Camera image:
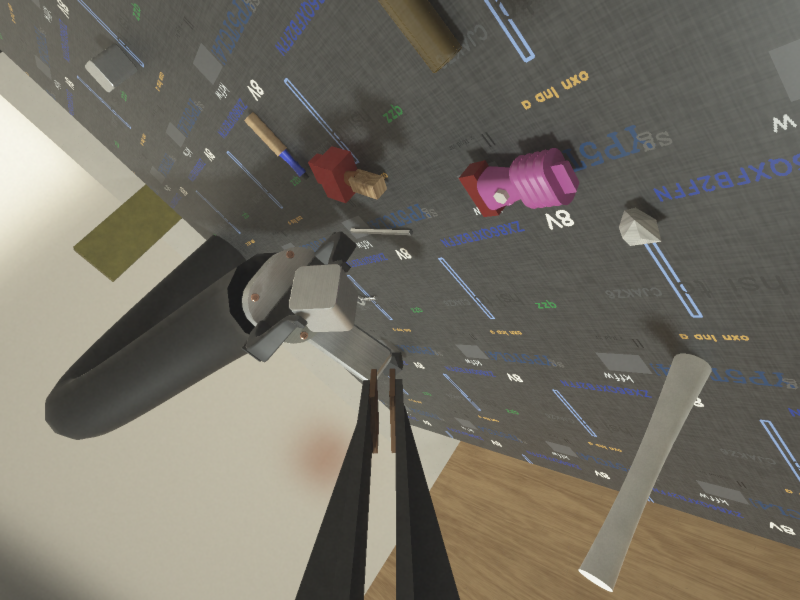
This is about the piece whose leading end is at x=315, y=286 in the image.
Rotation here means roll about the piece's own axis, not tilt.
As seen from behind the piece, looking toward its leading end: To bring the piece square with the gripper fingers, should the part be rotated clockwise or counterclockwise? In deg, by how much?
31 deg counterclockwise
